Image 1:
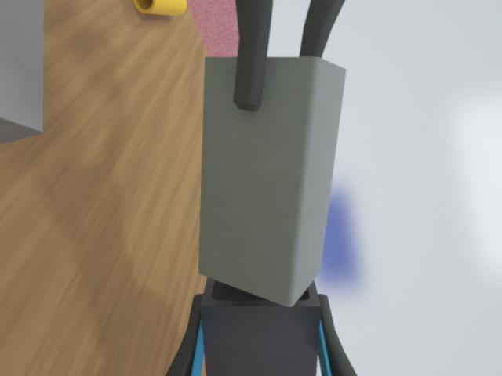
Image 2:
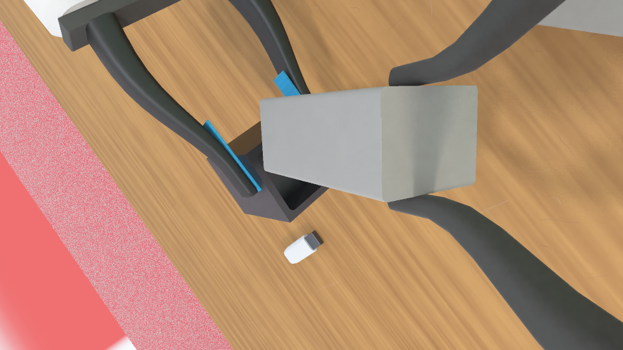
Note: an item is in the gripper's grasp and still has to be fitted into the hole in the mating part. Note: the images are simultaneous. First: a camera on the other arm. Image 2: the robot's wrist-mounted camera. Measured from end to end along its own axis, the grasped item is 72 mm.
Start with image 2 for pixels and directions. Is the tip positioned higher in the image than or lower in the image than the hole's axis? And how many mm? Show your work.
Tip at [301, 132], hole at [304, 160]
Gap along the axis ≈ 11.7 mm
Pushed straight in, it lands at [288, 135]
Its miss has a component of 27.3 px up in the image
Scale that way ≈ 2.23 px/mm
Offset = 27.3 / 2.23 = 12.2 mm
=> 12.2 mm higher
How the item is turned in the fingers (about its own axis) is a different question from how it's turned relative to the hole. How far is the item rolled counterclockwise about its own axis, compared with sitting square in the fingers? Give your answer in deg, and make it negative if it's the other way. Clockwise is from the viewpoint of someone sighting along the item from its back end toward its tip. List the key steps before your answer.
Across its tip, its midline runs from [299, 97] to [303, 167]
Square in the fingers, that would run from [302, 97] to [301, 167]
So it's rolled about 4° counterclockwise
=> 4
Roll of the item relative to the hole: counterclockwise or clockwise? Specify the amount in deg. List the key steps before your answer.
Across its tip, its midline runs from [299, 97] to [303, 167]
Matched to the hole, that would run from [285, 102] to [316, 161]
So it's rolled about 29° clockwise
=> 29° clockwise
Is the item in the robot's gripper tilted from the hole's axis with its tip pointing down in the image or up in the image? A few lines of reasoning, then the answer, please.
Tip at [301, 132]
50 mm back along its center line: [379, 137]
If it were straight, that would be at [382, 118]
The difference has a component of 18.4 px down in the image
At about 3.19 px/mm, that's 18.4 / 3.19 = 5.8 mm
Its back end leans asin(5.8 / 50) = 7° that way, so its tip points up in the image
=> up
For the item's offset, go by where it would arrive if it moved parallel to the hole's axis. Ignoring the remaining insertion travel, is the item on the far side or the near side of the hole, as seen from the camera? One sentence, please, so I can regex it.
It is on the near side.
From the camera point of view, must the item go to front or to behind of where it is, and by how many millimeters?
To behind, 6.7 mm
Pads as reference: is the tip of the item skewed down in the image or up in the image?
up
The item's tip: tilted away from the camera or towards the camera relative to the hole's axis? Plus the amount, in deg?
2° away
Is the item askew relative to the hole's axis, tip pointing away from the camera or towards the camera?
away
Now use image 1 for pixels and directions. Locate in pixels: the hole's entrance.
[260, 276]
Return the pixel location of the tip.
[260, 271]
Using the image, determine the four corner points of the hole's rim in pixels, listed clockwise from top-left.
[219, 257], [301, 257], [310, 300], [210, 300]
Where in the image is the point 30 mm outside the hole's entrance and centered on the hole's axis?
[259, 210]
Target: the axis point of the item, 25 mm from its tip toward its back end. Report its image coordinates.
[266, 206]
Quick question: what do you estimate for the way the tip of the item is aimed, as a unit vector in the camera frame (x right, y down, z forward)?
[-0.07, 0.97, 0.25]
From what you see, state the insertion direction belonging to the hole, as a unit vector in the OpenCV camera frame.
[0.02, 0.94, 0.34]
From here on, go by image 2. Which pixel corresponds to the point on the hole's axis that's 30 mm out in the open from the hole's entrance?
[343, 158]
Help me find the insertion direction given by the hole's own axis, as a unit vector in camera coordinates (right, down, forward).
[-0.54, -0.01, 0.84]
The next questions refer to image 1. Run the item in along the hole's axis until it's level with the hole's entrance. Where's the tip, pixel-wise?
[260, 298]
